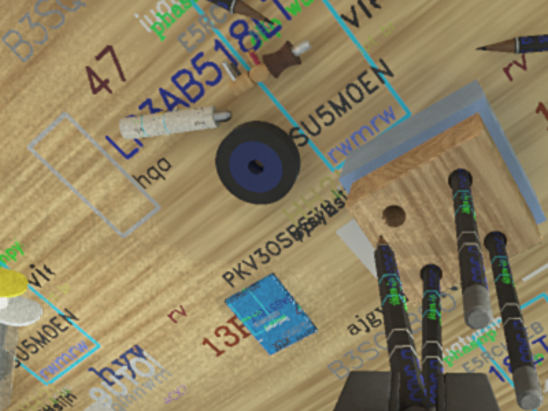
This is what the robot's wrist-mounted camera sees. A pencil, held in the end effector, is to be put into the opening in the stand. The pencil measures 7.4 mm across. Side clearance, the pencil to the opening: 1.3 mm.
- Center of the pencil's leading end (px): (380, 235)
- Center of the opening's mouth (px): (393, 216)
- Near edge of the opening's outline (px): (395, 205)
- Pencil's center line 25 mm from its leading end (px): (385, 259)
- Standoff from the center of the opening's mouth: 19.4 mm
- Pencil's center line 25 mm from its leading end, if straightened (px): (376, 265)
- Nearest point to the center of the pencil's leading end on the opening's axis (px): (391, 235)

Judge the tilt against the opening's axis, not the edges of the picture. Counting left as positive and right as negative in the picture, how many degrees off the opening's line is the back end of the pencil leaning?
-7°

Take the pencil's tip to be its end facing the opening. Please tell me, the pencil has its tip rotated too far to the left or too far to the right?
Too far to the left.

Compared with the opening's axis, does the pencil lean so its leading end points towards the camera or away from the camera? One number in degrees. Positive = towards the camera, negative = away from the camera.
-6
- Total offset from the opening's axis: 4.2 mm
